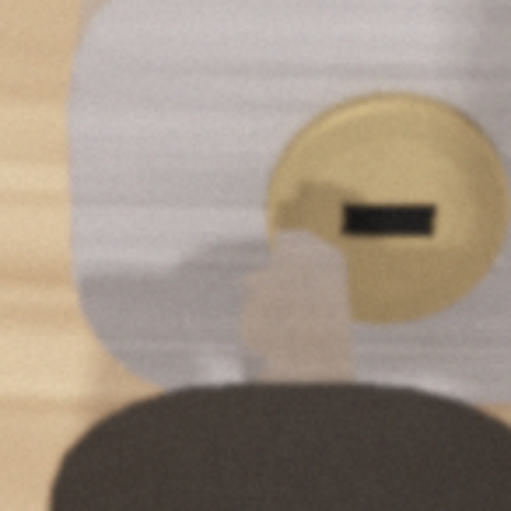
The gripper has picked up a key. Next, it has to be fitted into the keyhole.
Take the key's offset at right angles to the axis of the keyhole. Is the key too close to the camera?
Yes.
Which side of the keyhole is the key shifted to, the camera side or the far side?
The camera side, 7 mm.
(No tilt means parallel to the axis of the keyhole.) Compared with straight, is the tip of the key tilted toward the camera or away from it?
The tip is tilted 2° toward the camera.
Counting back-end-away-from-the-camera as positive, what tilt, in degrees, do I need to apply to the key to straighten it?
-2 degrees
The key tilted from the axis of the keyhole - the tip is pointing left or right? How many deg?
Right, 1 degree
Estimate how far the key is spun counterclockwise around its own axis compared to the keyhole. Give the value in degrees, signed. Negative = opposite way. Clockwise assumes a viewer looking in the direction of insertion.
1
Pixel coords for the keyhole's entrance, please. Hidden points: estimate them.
x=388, y=220
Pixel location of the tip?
x=289, y=247
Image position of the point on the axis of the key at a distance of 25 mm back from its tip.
x=301, y=471
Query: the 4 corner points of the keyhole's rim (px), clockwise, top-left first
x=342, y=201, x=437, y=203, x=434, y=238, x=339, y=236
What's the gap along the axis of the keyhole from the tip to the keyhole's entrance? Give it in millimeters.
15 mm
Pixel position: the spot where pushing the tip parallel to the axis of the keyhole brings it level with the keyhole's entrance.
x=282, y=146
